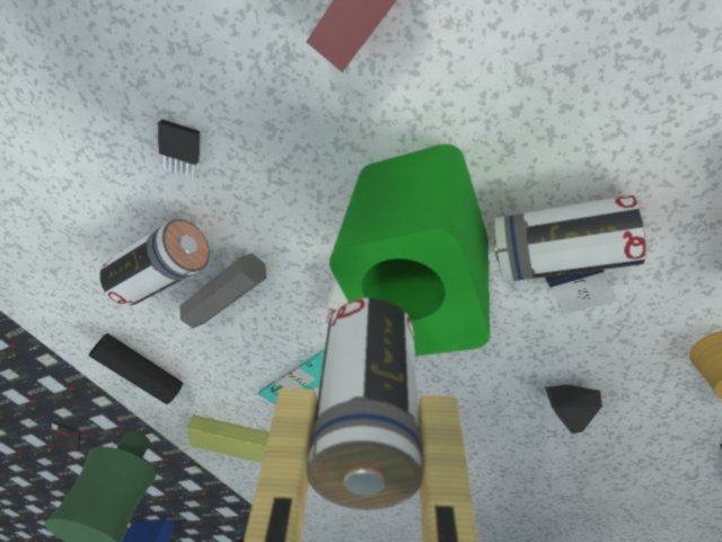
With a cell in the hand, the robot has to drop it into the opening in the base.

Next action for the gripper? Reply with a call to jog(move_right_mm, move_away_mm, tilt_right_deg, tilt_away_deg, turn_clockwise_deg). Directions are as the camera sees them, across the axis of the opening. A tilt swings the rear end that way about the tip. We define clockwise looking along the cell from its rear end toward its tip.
jog(7.8, 0.3, -7, 8, 0)
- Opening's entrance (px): (403, 291)
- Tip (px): (370, 331)
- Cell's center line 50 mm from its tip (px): (364, 478)
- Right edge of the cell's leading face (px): (412, 336)
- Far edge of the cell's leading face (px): (365, 361)
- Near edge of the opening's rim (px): (409, 259)
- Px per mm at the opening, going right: 3.0
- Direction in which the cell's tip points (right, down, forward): [0.04, -0.56, 0.83]
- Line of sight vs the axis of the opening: 43°
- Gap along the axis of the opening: 20.6 mm
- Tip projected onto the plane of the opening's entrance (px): (380, 286)
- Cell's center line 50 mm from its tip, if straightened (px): (335, 489)
